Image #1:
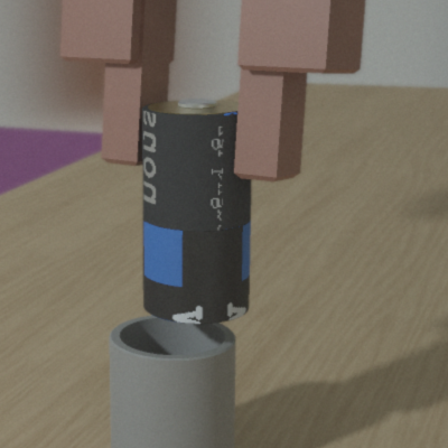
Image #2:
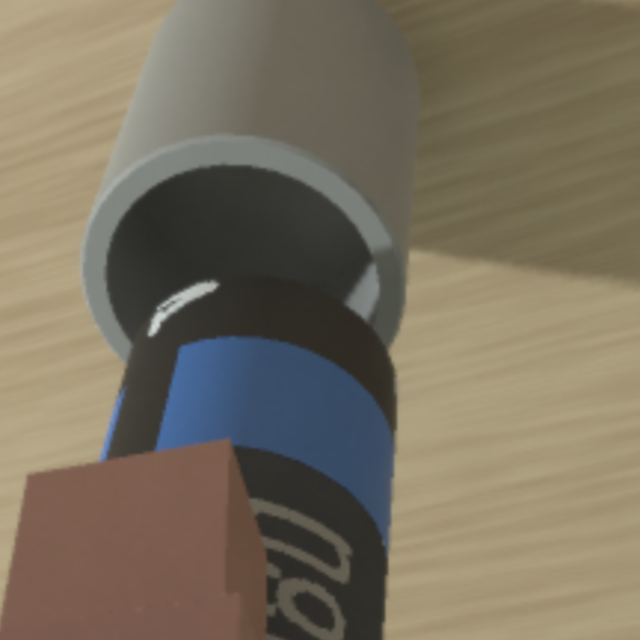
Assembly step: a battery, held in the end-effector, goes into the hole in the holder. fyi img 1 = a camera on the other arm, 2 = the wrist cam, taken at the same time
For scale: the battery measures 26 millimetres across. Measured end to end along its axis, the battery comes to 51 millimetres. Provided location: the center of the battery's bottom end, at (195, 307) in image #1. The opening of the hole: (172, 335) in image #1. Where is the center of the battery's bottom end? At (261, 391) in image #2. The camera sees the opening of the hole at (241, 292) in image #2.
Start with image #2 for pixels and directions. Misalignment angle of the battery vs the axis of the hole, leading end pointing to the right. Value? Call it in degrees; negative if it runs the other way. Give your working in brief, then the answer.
Leading end at (261, 391)
10 mm back along its center line: (250, 461)
If it were straight, that would be at (249, 461)
The difference has a component of 0.7 px to the right
At about 11.07 px/mm, that's 0.7 / 11.07 = 0.1 mm
Its tail end leans asin(0.1 / 10) = 1° that way, so its leading end points to the left
So: -1

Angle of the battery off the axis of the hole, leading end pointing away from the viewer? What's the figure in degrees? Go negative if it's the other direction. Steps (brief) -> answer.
If it were straight, the battery would be seen about 39° from end-on
It's seen about 39° from end-on
Its tail end leans 39 - 39 = 0°
So: 0

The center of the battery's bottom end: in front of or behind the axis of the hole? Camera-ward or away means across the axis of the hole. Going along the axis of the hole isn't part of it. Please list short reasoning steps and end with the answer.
Image #2: leading end at (261, 391), hole at (241, 292)
Image #1: leading end at (195, 307), hole at (172, 335)
Let g be the gap along the axis, d the offset away from image #2's camera, and s the offset to the right in image #2
s ≈ 3.7 mm
In image #2 it looks 8.4 mm out along the axis: 0.58 g + 0.82 d - 0.02 s = 8.4
In image #1 it looks 7.0 mm out along the axis: 0.93 g - 0.28 d + 0.22 s = 7.0
Solving: g = 8.0 mm, d = 4.6 mm
So: Behind

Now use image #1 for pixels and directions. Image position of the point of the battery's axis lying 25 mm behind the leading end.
(196, 208)

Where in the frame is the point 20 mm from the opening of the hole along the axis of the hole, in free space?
(172, 258)

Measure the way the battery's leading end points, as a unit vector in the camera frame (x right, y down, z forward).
[0.02, 0.98, 0.22]

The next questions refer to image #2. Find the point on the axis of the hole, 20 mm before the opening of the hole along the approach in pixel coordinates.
(212, 428)

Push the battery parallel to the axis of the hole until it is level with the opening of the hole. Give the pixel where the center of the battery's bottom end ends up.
(271, 339)

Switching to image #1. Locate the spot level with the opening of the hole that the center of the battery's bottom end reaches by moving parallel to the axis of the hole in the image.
(195, 337)
